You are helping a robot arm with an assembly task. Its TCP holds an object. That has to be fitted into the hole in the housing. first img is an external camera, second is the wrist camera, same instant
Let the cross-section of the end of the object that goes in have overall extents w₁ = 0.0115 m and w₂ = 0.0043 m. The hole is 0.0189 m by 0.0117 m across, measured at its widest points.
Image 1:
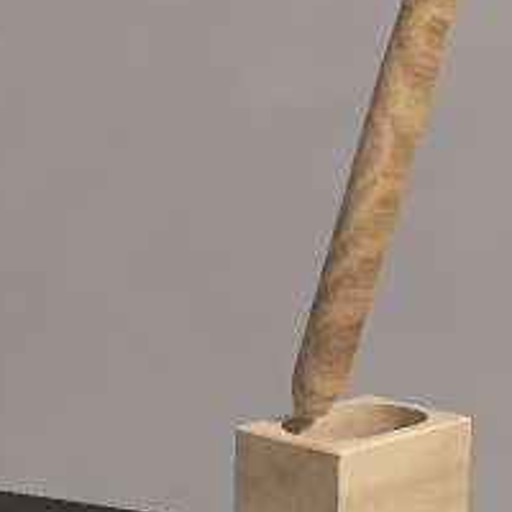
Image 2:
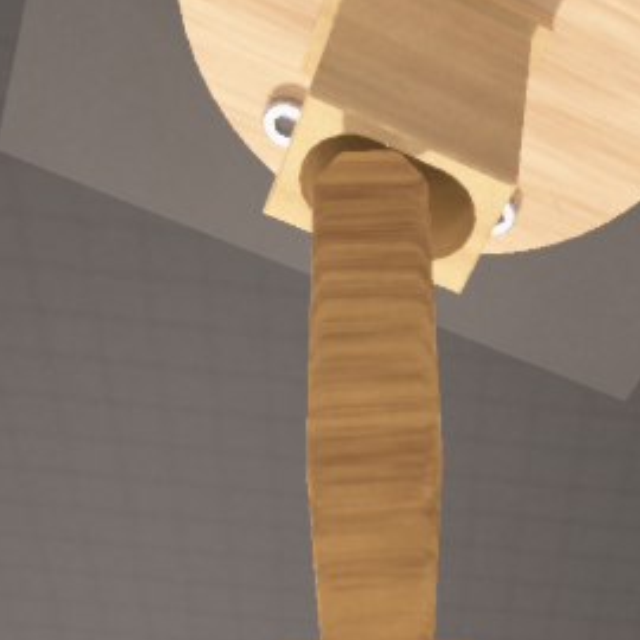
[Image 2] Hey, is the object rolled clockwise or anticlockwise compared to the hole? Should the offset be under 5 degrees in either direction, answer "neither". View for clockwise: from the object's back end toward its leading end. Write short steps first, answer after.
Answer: Across its leading end, its midline runs from (336,161) to (403,159)
Matched to the hole, that would run from (337,151) to (401,170)
So it's rolled about 25° anticlockwise
Answer: Anticlockwise
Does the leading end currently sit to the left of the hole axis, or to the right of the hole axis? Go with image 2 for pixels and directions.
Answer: Left
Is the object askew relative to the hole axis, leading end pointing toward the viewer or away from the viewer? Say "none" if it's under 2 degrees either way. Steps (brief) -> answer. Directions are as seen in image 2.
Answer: Leading end at (370,160)
50 mm back along its center line: (377,593)
If it were straight, that would be at (275,504)
The difference has a component of 79.8 px away from the viewer
At about 8.91 px/mm, that's 79.8 / 8.91 = 9.0 mm
Its back end leans asin(9.0 / 50) = 10° that way, so its leading end points toward the viewer
Answer: Toward
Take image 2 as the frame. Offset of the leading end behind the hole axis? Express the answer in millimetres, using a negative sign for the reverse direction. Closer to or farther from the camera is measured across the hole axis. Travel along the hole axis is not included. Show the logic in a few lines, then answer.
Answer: Image 2: leading end at (370,160), hole at (388,199)
Image 1: leading end at (309,413), hole at (354,421)
Let g be the gap along the axis, d the offset away from image 2's camera, and s the offset to the right in image 2
s ≈ -2.8 mm
In image 2 it looks -3.3 mm out along the axis: 0.53 g + 0.85 d + 0.02 s = -3.3
In image 1 it looks 0.7 mm out along the axis: 0.97 g - 0.13 d + 0.2 s = 0.7
Solving: g = 0.7 mm, d = -4.3 mm
Answer: -4.3
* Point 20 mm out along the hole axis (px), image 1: (360,243)
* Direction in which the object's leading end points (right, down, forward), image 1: [-0.26, 0.93, 0.25]
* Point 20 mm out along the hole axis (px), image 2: (361,311)
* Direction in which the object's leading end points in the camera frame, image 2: [-0.11, -0.83, 0.55]
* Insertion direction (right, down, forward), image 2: [0.00, -0.68, 0.73]
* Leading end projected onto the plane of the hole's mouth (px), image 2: (371,157)
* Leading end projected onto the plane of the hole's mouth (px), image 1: (309,419)
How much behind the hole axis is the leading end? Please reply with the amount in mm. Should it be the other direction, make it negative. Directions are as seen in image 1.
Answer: 0.0
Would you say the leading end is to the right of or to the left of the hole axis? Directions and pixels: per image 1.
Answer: Left
